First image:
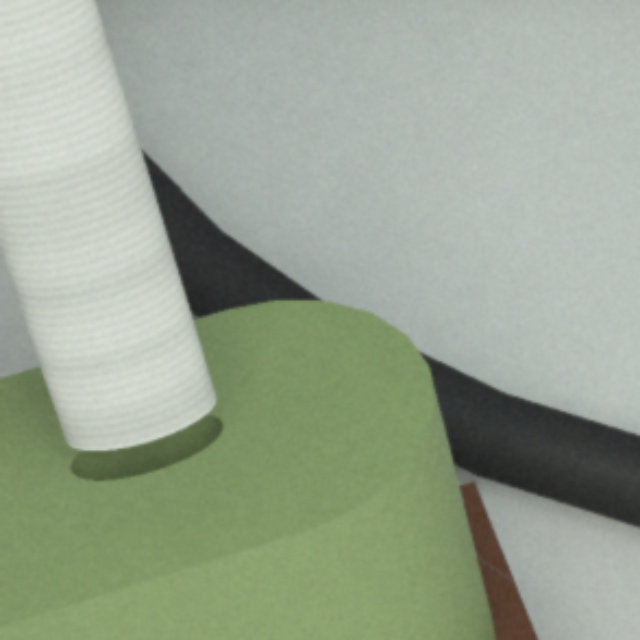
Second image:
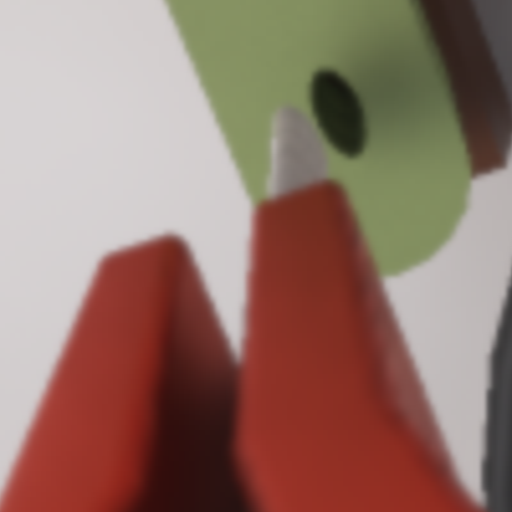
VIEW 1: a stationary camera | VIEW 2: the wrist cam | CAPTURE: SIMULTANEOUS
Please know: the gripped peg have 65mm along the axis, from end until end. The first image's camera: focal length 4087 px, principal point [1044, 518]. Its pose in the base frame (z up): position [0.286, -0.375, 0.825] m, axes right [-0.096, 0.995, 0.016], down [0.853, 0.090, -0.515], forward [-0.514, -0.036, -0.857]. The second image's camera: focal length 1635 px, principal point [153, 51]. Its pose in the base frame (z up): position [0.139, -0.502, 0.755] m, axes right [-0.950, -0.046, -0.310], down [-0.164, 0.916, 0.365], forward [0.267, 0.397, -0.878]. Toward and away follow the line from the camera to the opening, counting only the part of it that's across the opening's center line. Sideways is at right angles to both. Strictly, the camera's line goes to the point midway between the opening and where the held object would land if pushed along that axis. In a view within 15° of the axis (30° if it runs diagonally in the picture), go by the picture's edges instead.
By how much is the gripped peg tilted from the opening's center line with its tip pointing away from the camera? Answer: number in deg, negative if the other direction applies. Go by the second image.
0
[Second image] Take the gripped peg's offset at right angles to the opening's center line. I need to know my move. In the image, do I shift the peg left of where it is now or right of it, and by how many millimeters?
Right of it, 3.5 mm
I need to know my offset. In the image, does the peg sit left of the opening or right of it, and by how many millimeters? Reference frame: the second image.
Left of it, 3.5 mm
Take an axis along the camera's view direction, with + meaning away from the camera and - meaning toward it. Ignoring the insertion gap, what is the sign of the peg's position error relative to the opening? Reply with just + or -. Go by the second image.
+
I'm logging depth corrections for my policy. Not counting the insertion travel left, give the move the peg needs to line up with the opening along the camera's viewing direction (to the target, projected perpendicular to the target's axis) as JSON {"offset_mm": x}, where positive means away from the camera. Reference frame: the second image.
{"offset_mm": -1.5}
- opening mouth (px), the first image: [147, 446]
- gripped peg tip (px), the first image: [142, 421]
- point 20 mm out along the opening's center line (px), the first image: [64, 194]
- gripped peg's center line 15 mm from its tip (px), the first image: [79, 228]
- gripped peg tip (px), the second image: [300, 149]
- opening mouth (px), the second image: [338, 113]
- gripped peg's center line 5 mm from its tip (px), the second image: [300, 169]
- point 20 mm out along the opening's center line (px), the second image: [342, 193]
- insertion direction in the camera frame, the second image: [0.09, -0.29, 0.95]
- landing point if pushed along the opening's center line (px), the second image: [301, 128]
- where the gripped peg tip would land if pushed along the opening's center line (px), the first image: [163, 487]
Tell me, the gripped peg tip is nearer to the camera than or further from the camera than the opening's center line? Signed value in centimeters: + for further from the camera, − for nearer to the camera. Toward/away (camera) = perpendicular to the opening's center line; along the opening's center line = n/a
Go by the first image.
-0.38
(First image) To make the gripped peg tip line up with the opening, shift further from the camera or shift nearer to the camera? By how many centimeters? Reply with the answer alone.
further, 0.38 cm
